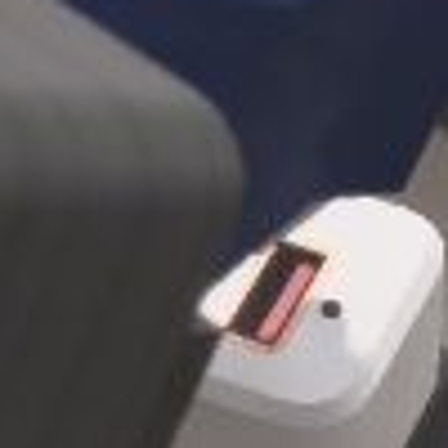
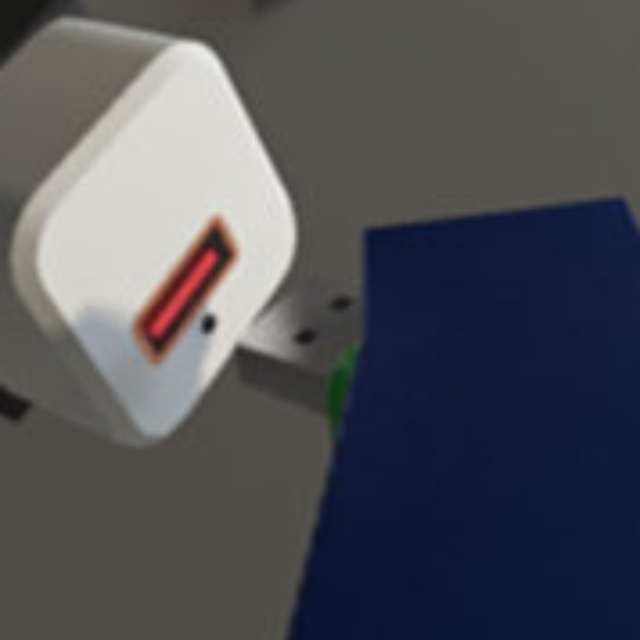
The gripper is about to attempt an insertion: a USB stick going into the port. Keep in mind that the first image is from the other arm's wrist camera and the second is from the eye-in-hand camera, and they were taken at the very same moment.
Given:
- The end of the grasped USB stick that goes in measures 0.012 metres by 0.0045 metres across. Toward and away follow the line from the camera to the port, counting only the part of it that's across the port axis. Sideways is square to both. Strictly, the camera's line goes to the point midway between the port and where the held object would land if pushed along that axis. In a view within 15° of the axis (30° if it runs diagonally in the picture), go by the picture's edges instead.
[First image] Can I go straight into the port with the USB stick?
Not yet. Twist the USB stick 19° counterclockwise, as seen from its back end. Move the USB stick 1 mm left. Then guide it straight in.
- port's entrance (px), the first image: [276, 292]
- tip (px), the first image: [287, 210]
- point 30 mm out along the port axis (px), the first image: [276, 42]
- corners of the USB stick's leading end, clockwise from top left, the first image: [220, 234], [314, 163], [352, 187], [258, 260]
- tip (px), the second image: [277, 324]
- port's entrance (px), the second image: [187, 288]
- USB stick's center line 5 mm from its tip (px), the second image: [320, 339]
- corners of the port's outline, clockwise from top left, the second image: [215, 221], [234, 255], [157, 358], [136, 325]
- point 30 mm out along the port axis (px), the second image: [451, 380]
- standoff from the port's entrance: 11 mm
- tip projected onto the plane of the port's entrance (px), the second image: [191, 294]
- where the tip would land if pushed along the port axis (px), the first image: [287, 295]
